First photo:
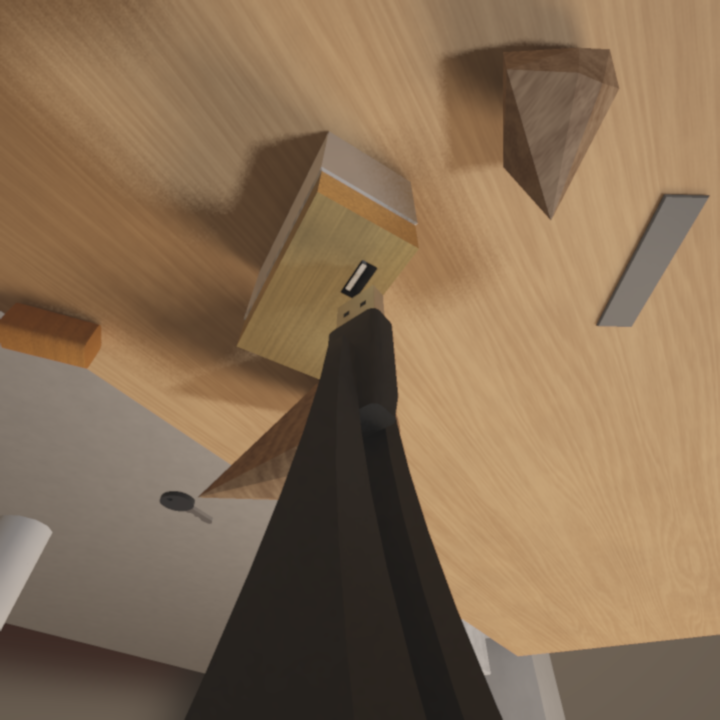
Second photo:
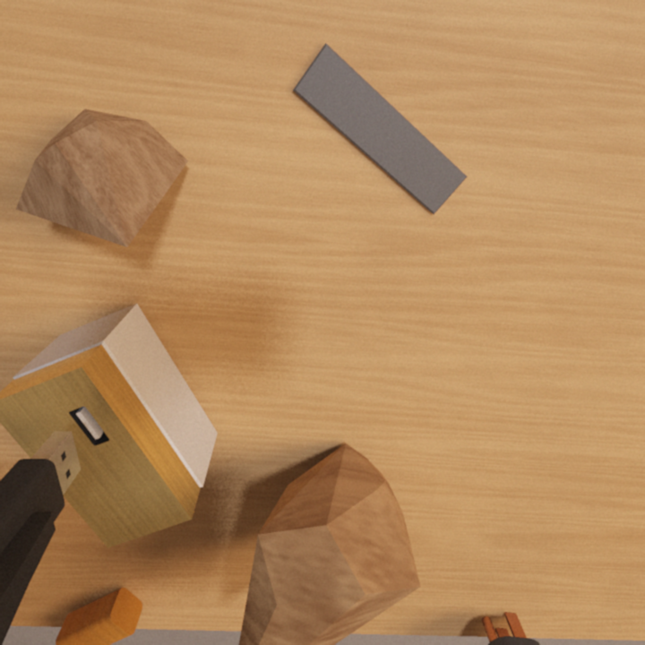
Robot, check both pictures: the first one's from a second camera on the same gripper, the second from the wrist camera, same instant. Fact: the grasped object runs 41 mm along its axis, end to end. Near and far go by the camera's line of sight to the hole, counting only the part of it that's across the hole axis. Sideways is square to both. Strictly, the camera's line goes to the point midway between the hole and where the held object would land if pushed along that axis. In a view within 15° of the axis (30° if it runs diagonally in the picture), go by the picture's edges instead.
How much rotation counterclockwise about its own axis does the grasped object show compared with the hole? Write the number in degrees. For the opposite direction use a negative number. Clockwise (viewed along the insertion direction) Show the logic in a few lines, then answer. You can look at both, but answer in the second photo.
Across its tip, its midline runs from (59, 450) to (76, 450)
Matched to the hole, that would run from (60, 453) to (75, 447)
So it's rolled about 22° clockwise
Final answer: -22
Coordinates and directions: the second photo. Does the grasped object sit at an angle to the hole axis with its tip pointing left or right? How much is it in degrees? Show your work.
Tip at (68, 450)
20 mm back along its center line: (22, 509)
If it were straight, that would be at (24, 512)
The difference has a component of 3.3 px left
At about 4.95 px/mm, that's 3.3 / 4.95 = 0.7 mm
Its rear end leans asin(0.7 / 20) = 2° that way, so its tip points right
Final answer: right, 2 degrees
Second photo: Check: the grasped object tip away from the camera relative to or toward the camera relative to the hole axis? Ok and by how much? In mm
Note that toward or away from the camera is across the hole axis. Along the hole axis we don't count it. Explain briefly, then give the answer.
The second photo: tip at (68, 450), hole at (89, 426)
The first photo: tip at (360, 301), hole at (358, 280)
Let g be the gap along the axis, d the offset away from the second photo's camera, and s the offset to the right in the second photo
s ≈ -1.0 mm
In the second photo it looks 7.3 mm out along the axis: 0.68 g + 0.73 d = 7.3
In the first photo it looks 0.6 mm across the axis (right is positive): -1.0 d + 0.03 s = 0.6
Solving: g = 11.4 mm, d = -0.6 mm
Final answer: toward, 0.6 mm
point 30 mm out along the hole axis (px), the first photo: (356, 353)
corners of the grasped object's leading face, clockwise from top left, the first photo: (336, 307), (373, 284), (383, 295), (347, 318)
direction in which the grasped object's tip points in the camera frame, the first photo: [0.00, -0.67, 0.74]
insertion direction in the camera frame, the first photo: [0.02, -0.70, 0.71]
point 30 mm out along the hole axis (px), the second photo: (31, 510)
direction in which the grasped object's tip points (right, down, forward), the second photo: [-0.02, -0.38, 0.93]
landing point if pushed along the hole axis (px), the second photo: (87, 423)
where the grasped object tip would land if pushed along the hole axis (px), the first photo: (360, 277)
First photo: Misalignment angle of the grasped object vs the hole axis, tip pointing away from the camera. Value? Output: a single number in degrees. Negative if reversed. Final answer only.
2
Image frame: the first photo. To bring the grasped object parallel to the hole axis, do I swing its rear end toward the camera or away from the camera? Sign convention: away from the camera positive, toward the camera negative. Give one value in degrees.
2
